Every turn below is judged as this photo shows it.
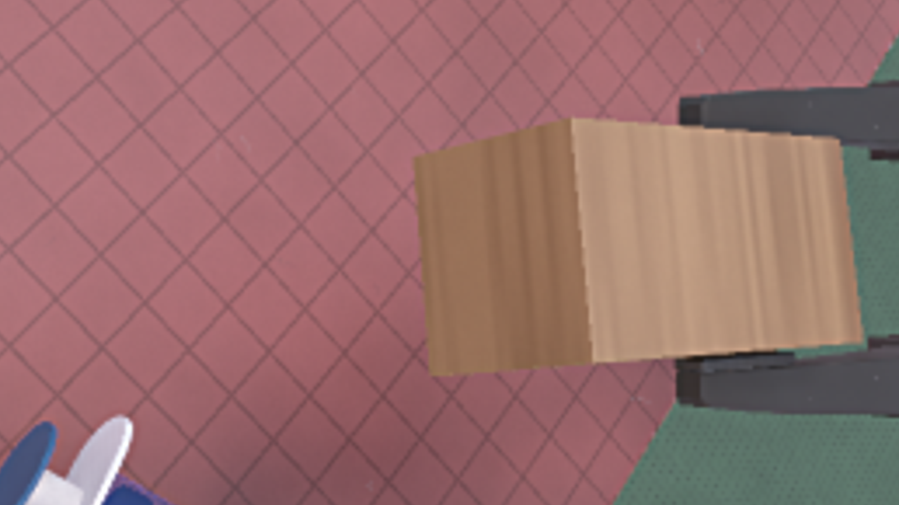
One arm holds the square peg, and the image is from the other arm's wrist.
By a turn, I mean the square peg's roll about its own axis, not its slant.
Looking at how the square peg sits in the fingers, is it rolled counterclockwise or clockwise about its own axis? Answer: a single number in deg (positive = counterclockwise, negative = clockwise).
8
